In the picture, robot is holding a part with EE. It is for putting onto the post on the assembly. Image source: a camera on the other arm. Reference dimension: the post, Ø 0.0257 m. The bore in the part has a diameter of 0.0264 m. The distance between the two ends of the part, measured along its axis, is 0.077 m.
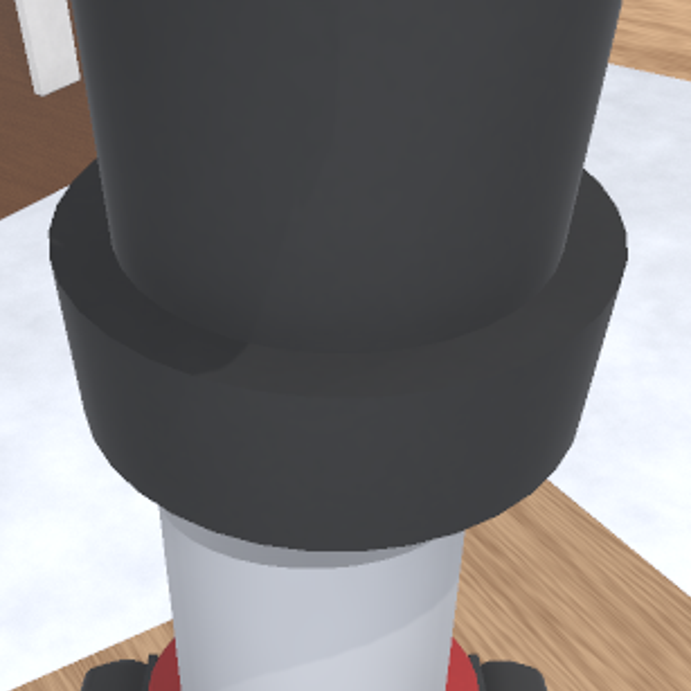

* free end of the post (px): (313, 480)
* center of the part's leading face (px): (331, 376)
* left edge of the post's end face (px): (158, 480)
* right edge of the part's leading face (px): (578, 378)
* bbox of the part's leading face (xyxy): [85, 244, 580, 555]
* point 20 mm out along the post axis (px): (312, 221)
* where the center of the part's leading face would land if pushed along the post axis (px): (330, 506)
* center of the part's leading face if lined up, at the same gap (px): (312, 353)
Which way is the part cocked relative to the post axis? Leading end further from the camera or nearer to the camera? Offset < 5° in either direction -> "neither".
further
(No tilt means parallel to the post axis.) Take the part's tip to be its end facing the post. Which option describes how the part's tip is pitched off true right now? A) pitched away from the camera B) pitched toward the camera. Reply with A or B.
A
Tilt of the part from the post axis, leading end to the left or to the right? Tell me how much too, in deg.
left, 1°
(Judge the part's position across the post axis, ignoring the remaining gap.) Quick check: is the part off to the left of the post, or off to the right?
It's off to the right.
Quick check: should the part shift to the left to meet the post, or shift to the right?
It should shift to the left.
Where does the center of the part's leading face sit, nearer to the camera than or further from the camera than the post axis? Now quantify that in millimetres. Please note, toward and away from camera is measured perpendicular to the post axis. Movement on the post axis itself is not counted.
nearer, 4 mm
